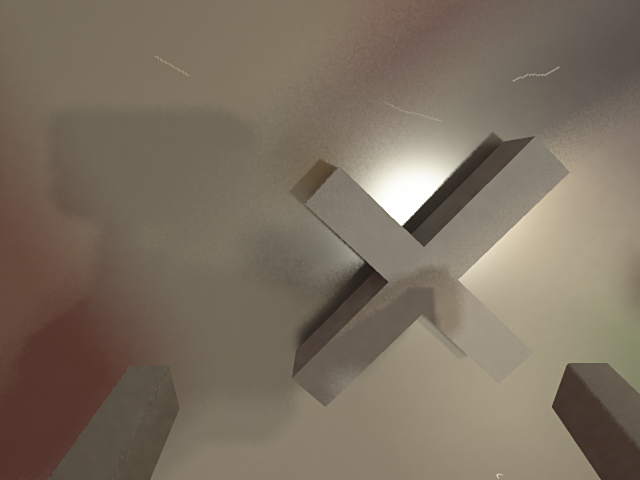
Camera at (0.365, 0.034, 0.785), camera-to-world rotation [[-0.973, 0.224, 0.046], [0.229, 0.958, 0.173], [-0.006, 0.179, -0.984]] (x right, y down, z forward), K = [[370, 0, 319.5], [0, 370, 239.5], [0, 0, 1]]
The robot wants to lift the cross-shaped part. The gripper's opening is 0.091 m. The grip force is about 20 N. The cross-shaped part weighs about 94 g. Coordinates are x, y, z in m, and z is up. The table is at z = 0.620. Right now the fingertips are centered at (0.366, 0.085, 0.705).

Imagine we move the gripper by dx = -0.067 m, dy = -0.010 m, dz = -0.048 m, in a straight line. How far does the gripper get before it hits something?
All the way
